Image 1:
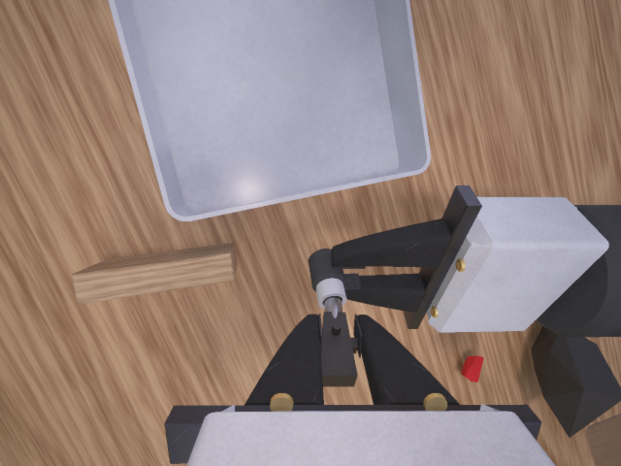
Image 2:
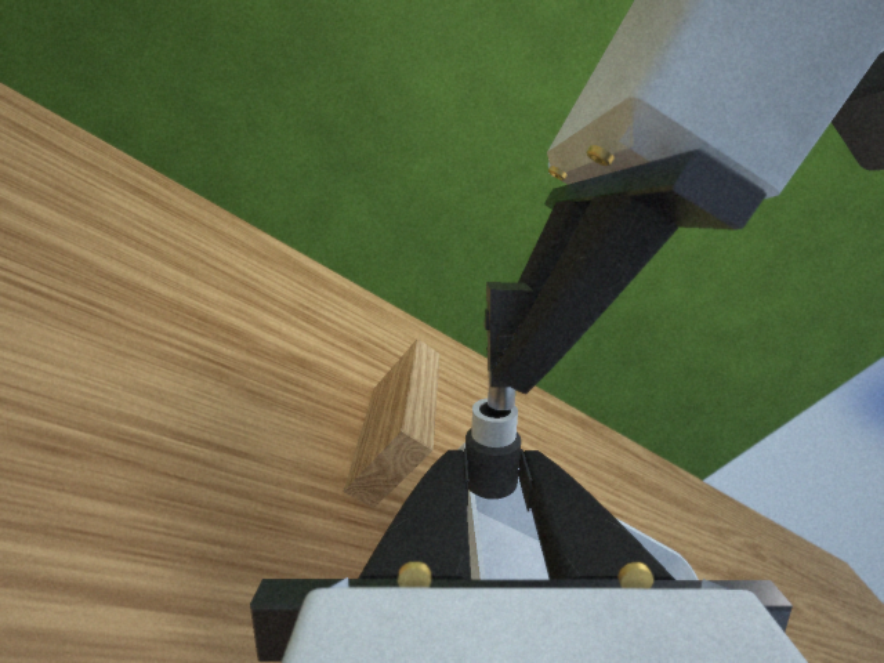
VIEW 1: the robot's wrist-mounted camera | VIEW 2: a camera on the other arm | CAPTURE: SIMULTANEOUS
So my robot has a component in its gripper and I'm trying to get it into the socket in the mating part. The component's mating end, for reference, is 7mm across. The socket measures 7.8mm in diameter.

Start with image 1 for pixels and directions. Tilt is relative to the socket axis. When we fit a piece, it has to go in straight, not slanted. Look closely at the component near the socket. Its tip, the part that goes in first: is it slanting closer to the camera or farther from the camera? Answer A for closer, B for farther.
B
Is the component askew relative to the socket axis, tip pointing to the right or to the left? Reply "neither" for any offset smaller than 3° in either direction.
right
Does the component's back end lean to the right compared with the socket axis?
no
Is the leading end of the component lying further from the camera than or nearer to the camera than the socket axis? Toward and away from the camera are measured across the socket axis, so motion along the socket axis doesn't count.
nearer
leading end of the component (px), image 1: [333, 302]
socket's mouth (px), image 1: [332, 301]
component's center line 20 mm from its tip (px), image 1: [335, 350]
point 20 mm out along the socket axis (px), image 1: [342, 348]
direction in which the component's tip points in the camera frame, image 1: [-0.02, -0.70, 0.72]
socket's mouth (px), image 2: [495, 409]
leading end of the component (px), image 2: [501, 404]
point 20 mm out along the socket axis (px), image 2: [499, 337]
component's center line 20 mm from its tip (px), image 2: [505, 329]
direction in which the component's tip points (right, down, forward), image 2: [-0.03, 0.97, 0.26]
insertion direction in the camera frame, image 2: [-0.02, 0.93, 0.38]
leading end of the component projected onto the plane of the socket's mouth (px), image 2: [500, 409]
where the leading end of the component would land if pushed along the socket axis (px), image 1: [332, 299]
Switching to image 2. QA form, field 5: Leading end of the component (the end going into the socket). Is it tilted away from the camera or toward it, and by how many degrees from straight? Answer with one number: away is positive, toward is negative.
-8°
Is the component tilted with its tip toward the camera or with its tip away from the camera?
It's tilted 8° with its tip toward the camera.
